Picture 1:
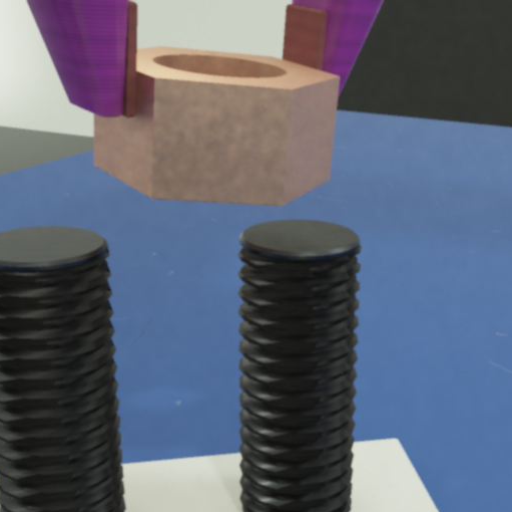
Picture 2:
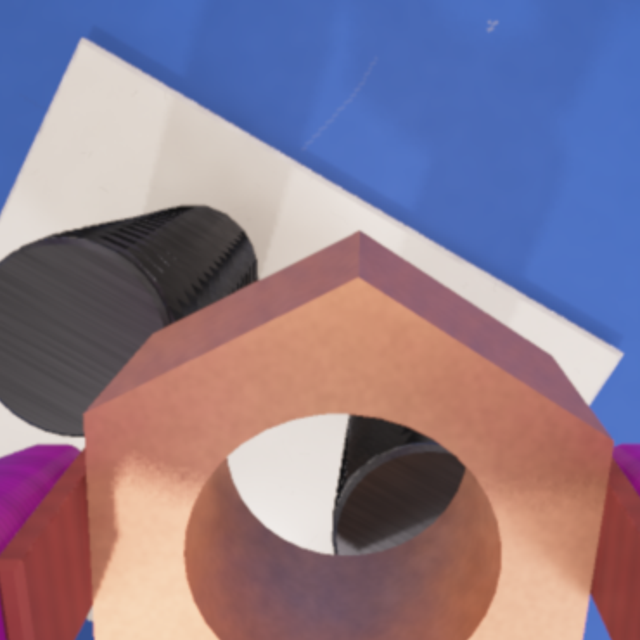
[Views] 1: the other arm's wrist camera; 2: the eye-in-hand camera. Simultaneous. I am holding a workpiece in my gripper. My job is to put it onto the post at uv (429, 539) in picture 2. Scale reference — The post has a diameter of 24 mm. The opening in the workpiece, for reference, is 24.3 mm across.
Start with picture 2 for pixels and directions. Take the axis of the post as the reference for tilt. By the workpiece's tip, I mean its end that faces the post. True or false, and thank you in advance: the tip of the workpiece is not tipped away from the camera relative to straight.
True
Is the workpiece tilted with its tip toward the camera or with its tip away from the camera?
It's tilted 4° with its tip toward the camera.
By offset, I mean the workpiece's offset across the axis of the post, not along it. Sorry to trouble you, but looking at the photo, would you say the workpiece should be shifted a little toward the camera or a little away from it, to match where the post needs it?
away
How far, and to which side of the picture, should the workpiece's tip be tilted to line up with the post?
2° to the right
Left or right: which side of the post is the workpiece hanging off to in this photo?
left
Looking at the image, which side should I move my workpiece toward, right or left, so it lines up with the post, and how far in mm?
Right, 8.8 mm
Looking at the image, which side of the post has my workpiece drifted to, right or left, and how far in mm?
Left, 8.8 mm
